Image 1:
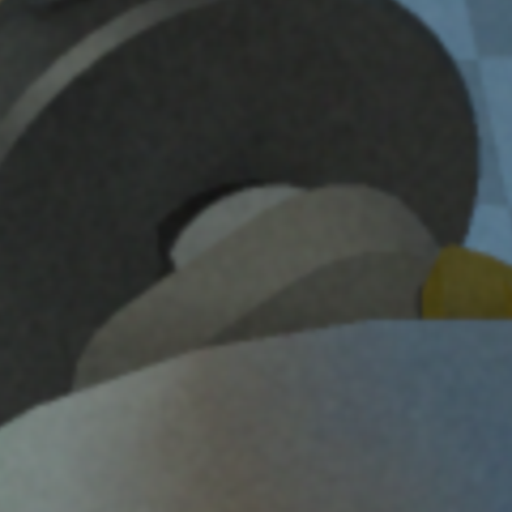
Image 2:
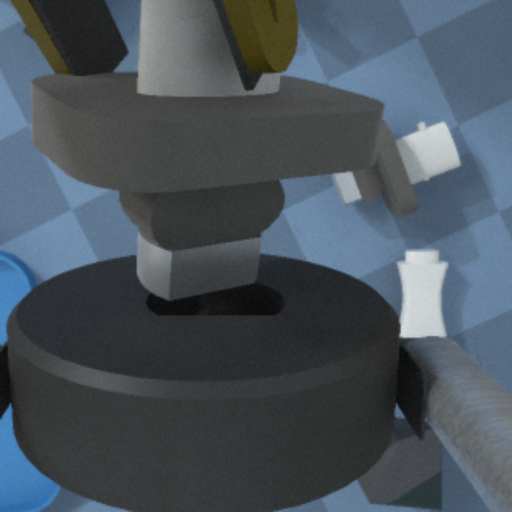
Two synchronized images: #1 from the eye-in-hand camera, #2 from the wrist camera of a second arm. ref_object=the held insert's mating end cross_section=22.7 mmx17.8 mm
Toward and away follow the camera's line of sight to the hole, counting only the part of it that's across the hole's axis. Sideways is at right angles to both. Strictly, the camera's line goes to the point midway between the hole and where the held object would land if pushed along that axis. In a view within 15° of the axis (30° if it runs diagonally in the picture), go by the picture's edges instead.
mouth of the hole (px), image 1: (225, 276)
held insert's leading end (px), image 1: (256, 261)
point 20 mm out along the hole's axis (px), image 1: (304, 372)
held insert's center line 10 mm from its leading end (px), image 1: (283, 317)
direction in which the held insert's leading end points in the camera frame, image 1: [-0.36, -0.68, 0.64]
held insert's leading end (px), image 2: (196, 277)
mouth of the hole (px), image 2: (215, 299)
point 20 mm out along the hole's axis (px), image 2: (216, 194)
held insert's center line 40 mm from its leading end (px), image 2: (214, 63)
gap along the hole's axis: 3.6 mm
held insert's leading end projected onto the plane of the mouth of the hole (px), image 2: (196, 295)
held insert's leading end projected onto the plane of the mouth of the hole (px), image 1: (242, 246)
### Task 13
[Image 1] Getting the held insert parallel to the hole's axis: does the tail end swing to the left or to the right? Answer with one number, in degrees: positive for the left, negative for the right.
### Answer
-9.9
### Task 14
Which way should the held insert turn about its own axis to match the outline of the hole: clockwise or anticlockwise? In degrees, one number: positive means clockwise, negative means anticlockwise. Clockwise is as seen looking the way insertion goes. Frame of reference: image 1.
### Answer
30.7
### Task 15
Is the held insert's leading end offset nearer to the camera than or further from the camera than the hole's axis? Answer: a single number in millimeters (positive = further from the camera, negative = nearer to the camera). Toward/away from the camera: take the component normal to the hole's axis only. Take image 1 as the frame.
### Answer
-1.9
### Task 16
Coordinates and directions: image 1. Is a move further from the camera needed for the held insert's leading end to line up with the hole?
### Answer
yes
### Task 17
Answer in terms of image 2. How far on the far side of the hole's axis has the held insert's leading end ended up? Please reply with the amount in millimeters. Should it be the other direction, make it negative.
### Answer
2.4
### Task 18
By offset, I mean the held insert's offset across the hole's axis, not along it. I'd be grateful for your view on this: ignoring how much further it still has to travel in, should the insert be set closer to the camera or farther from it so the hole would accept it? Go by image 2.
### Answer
closer
